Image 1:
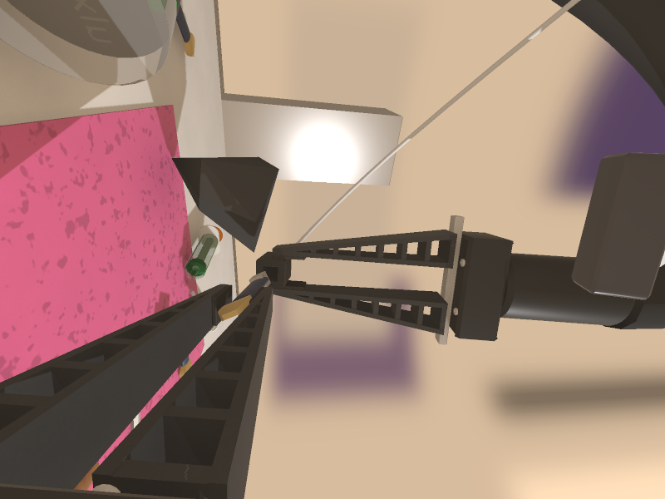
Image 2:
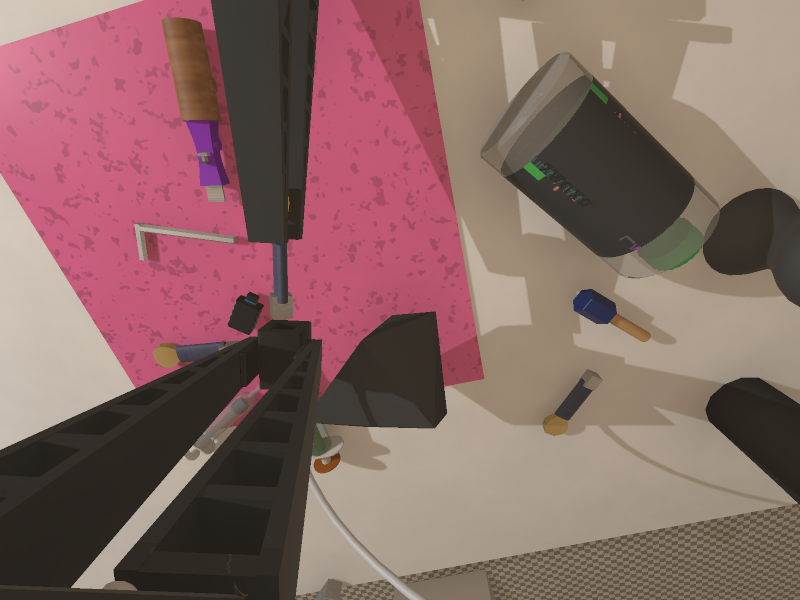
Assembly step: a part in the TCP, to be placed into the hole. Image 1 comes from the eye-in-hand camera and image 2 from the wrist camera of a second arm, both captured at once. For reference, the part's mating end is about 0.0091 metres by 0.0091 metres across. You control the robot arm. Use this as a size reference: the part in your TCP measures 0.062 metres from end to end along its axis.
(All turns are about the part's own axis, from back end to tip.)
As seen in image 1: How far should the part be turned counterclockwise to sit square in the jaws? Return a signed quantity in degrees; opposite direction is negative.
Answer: -26
